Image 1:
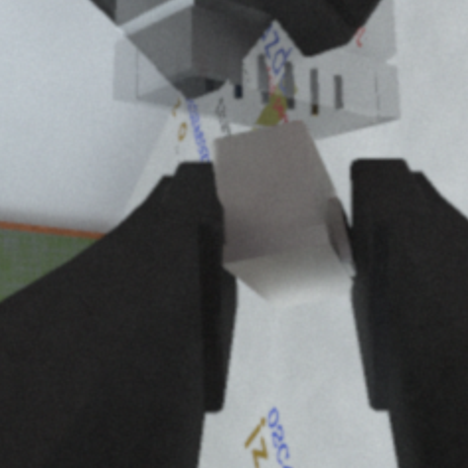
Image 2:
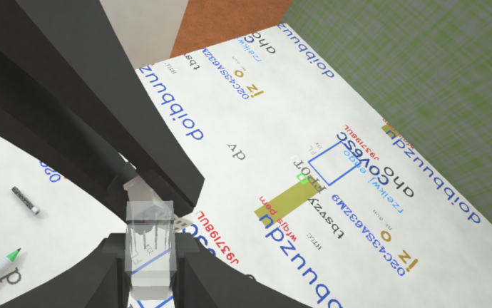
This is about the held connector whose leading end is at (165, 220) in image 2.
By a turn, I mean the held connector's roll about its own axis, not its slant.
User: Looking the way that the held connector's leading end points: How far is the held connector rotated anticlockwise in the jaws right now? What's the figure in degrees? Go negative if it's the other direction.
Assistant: 9.8
